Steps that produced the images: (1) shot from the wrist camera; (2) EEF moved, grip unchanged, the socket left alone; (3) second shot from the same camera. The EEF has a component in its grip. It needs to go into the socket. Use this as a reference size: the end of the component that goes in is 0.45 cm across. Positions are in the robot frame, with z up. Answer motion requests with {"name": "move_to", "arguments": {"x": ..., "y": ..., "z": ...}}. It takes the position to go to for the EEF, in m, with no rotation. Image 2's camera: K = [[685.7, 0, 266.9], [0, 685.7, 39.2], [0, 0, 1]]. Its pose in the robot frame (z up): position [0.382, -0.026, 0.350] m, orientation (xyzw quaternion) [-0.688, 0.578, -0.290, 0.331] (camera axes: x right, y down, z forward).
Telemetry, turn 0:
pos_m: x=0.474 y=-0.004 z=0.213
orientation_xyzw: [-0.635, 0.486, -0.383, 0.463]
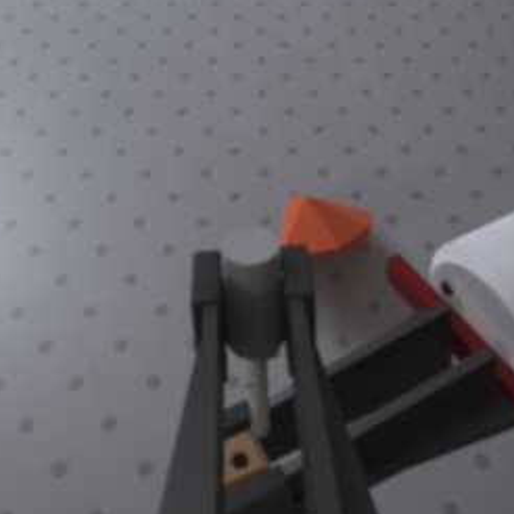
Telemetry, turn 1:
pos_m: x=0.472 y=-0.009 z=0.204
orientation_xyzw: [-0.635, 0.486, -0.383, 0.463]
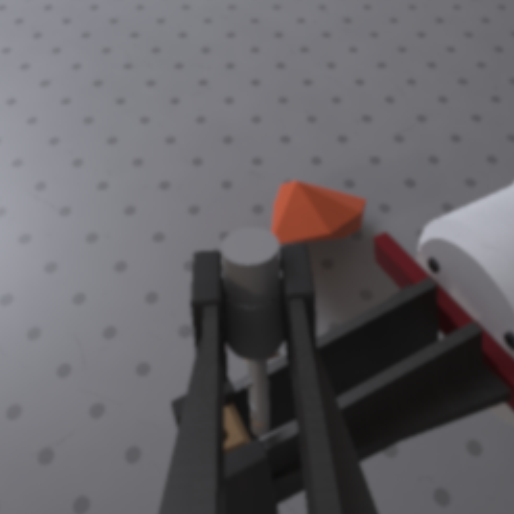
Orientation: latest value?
[-0.635, 0.486, -0.383, 0.463]
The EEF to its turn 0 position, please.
{"name": "move_to", "arguments": {"x": 0.474, "y": -0.004, "z": 0.213}}
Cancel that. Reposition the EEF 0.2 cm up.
{"name": "move_to", "arguments": {"x": 0.472, "y": -0.009, "z": 0.206}}
